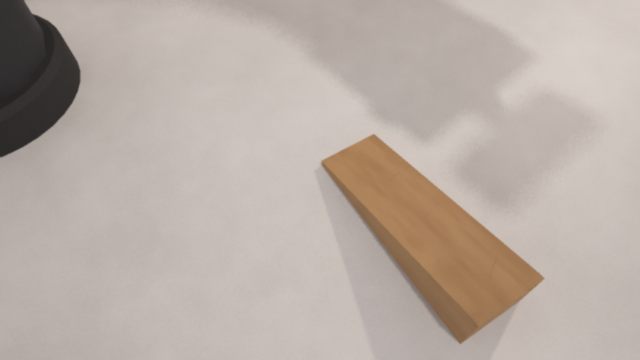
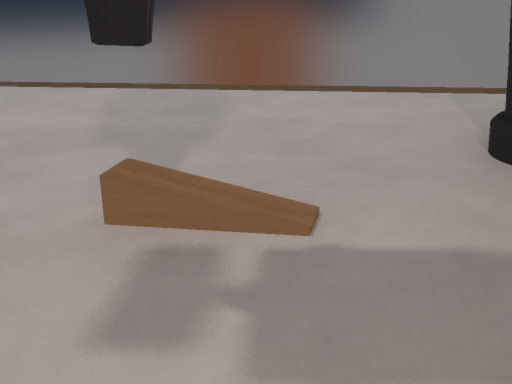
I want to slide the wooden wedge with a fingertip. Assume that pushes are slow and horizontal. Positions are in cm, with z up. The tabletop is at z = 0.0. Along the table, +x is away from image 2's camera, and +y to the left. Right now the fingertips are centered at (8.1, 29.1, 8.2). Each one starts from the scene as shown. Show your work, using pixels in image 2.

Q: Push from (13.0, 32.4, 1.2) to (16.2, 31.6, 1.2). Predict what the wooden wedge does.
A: Center of mass: (187, 200)
Path: (79, 215) to (114, 190)
Looking along the push, its line passes 3.2 cm left of the center of mass.
Pushing on the left turns it clockwise.
Answer: It slides, and turns clockwise by about 15° (seen from above).

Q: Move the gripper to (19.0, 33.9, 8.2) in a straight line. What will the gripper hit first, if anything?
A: Path of the gripper's tip: (122, 44) to (61, 25)
Height above the table: 8.2 cm to 8.2 cm
Nothing is in the way.
Answer: Nothing
